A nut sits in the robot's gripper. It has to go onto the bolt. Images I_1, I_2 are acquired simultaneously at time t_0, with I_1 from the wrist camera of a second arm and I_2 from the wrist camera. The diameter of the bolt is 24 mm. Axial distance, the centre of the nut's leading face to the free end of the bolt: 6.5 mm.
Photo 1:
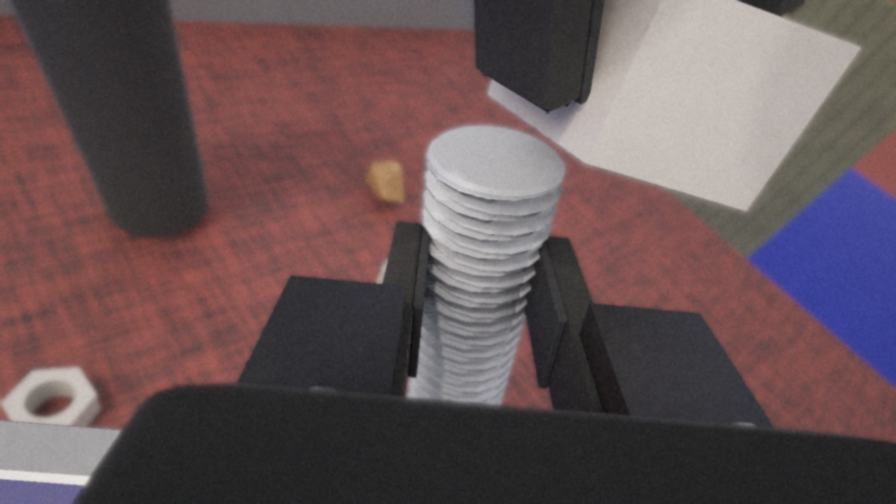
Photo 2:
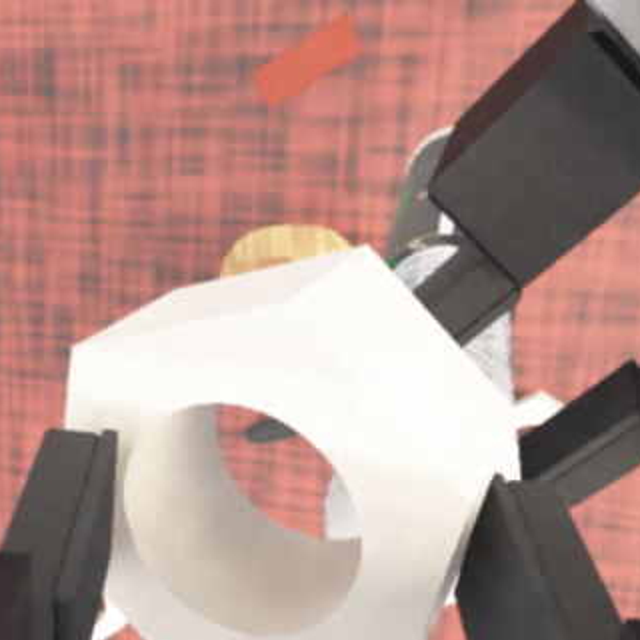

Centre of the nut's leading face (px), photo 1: x=621, y=137
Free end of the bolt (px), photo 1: x=497, y=154
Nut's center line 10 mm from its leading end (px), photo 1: x=654, y=72
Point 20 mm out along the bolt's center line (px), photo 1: x=519, y=27
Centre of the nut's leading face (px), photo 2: x=315, y=441
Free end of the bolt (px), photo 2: x=419, y=531
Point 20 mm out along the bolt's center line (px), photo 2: x=409, y=632
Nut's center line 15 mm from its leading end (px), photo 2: x=260, y=500
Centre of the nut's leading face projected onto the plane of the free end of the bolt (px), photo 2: x=323, y=415
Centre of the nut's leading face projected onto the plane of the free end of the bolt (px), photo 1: x=609, y=173
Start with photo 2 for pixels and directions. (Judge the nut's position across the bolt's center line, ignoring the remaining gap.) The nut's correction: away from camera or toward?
Away from the camera.
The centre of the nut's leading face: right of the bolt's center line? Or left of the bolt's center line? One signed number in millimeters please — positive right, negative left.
-13.5
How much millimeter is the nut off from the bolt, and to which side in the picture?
13.5 mm to the left
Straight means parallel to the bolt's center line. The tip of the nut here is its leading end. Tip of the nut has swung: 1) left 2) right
2
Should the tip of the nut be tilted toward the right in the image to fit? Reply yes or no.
no
